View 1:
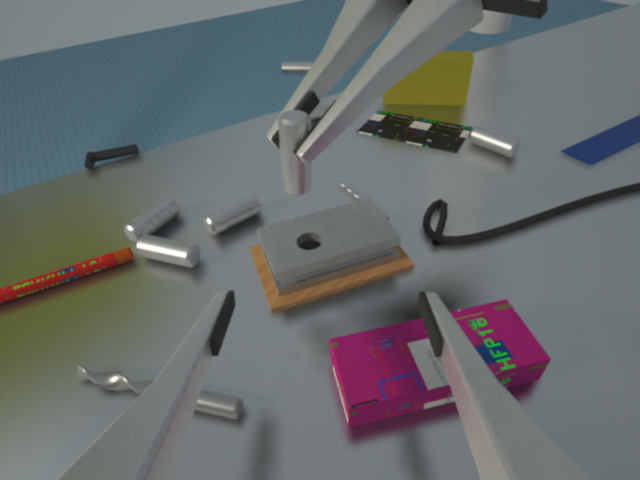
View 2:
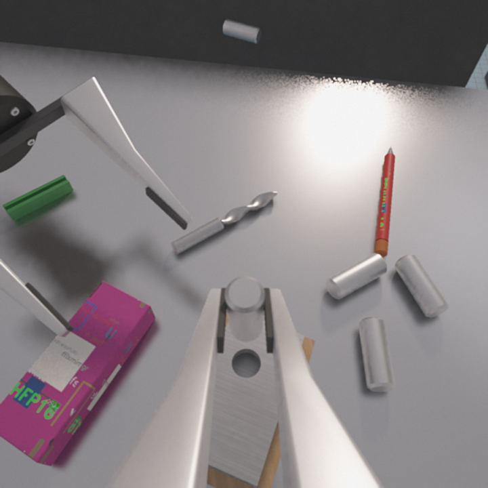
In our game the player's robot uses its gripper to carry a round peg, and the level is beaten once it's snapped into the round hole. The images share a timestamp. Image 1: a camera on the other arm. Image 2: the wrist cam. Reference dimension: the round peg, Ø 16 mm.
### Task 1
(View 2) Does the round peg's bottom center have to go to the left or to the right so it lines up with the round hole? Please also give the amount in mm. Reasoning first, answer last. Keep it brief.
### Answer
Bottom at (246, 326), round hole at (246, 363)
Gap along the axis ≈ 41.4 mm
Pushed straight in, it lands at (246, 354)
Its miss has a component of 0.2 px to the left
Scale that way ≈ 1.77 px/mm
Offset = 0.2 / 1.77 = 0.1 mm
Answer: right, 0.1 mm
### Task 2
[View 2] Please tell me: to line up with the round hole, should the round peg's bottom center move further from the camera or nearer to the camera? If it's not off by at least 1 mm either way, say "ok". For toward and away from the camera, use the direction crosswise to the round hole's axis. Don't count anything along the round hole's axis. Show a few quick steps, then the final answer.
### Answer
View 2: bottom at (246, 326), round hole at (246, 363)
View 1: bottom at (297, 189), round hole at (309, 241)
Let g be the gap along the axis, d the offset away from view 2's camera, and s the offset to the right in view 2
s ≈ -0.1 mm
In view 2 it looks 17.0 mm out along the axis: 0.3 g + 0.95 d = 17.0
In view 1 it looks 29.1 mm out along the axis: 0.75 g - 0.38 d + 0.54 s = 29.1
Solving: g = 41.3 mm, d = 4.8 mm
Answer: nearer
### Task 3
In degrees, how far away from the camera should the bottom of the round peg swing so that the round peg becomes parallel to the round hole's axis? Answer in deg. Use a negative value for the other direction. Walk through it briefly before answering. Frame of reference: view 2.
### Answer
If it were straight, the round peg would be seen about 22° from end-on
It's seen about 18° from end-on
Its back end leans 22 - 18 = 4° nearer to the camera, so its bottom points further from the camera
Answer: -4
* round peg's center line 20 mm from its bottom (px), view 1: (295, 156)
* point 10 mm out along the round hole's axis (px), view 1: (308, 228)
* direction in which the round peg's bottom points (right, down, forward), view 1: [-0.01, 0.76, 0.65]
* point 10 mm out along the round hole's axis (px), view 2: (246, 357)
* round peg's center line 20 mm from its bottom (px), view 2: (245, 312)
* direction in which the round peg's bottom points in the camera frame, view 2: [0.02, 0.50, 0.87]
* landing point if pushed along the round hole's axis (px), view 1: (303, 244)
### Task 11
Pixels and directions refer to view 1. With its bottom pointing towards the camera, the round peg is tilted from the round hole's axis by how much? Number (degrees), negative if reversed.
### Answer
+1
